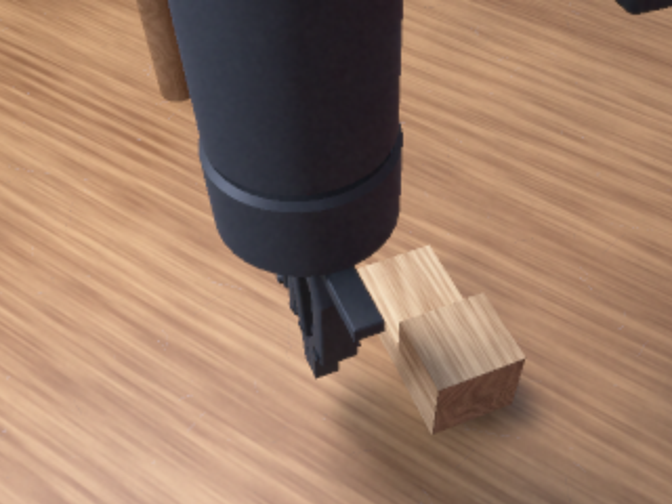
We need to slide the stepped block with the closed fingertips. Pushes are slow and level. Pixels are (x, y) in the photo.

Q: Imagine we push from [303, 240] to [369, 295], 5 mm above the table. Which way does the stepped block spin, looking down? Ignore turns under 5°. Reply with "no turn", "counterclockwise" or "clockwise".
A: no turn
